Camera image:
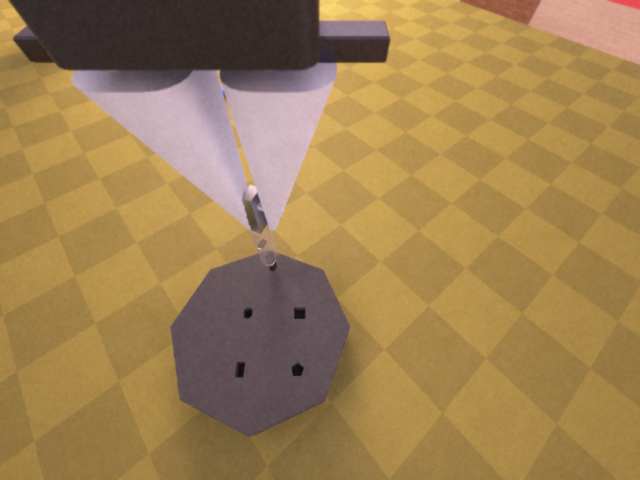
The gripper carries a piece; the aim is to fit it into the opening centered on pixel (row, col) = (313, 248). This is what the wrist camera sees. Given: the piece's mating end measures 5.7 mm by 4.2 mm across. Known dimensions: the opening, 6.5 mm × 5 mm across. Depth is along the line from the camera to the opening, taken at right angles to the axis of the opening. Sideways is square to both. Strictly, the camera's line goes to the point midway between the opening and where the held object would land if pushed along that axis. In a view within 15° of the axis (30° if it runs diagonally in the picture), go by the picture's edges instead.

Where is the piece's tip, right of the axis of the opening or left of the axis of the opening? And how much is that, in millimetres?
Right, 24 mm
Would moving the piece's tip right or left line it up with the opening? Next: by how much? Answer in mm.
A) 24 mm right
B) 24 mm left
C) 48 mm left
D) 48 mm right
B
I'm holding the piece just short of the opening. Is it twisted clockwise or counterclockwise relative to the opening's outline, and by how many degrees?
Clockwise, 24 degrees.
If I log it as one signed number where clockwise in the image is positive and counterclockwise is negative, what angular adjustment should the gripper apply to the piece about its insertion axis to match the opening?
-24°
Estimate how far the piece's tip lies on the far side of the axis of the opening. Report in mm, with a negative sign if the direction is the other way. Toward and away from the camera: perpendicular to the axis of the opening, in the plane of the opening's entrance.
+20
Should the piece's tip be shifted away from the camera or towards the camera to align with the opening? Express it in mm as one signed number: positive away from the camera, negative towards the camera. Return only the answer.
-20
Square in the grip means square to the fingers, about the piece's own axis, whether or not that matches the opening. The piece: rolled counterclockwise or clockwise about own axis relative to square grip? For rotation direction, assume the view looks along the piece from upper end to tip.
Clockwise
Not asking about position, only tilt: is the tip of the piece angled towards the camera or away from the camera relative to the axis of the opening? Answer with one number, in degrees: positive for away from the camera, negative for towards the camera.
0
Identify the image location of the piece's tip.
(273, 267)
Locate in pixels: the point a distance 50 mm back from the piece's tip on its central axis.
(258, 219)
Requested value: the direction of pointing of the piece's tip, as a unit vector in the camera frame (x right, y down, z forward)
[0.00, 0.53, 0.85]
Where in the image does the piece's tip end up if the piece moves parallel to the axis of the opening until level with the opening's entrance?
(273, 268)
